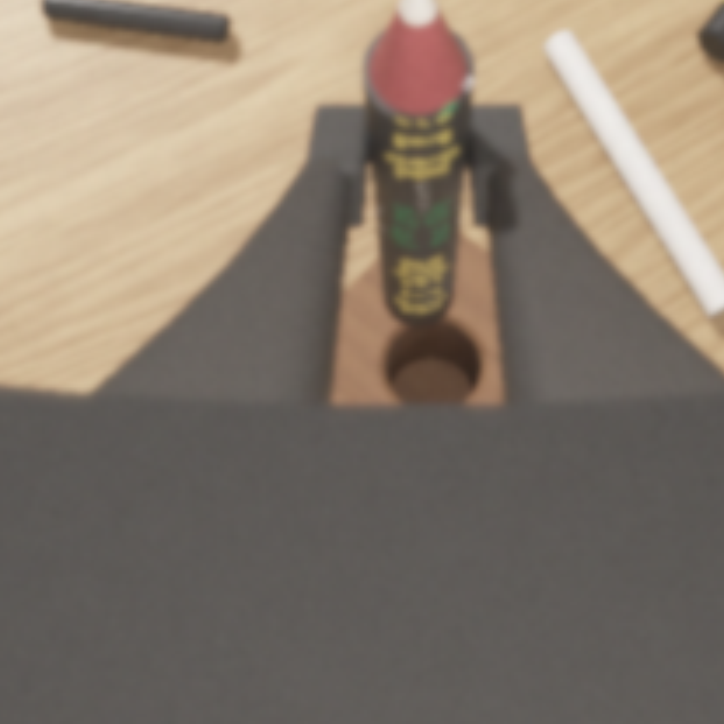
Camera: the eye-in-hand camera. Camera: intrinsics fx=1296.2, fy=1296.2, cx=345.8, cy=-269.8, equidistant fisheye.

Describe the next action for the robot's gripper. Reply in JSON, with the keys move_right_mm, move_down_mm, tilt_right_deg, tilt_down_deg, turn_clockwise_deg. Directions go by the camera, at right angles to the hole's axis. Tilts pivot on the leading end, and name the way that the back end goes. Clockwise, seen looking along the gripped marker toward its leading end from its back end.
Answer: {"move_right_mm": 3.0, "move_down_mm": 7.9, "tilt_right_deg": 0, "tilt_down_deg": 1, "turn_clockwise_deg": 0}
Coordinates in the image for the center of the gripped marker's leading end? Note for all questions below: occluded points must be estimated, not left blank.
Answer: [418, 295]
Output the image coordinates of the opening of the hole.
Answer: [433, 365]
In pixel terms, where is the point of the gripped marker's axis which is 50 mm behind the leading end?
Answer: [418, 206]
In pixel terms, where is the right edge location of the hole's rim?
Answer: [482, 363]
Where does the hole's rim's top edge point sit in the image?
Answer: [432, 319]
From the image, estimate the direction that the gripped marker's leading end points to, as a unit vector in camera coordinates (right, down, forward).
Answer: [0.05, 0.64, 0.76]
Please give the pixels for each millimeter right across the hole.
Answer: 5.1
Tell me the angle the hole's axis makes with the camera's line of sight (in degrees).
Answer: 11 deg
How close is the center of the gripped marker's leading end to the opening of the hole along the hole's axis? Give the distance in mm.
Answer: Hard to tell when looking along the axis: about 16 to 43 mm. A look from the side would settle it.
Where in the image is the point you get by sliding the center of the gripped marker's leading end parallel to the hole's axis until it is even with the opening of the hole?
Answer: [417, 327]
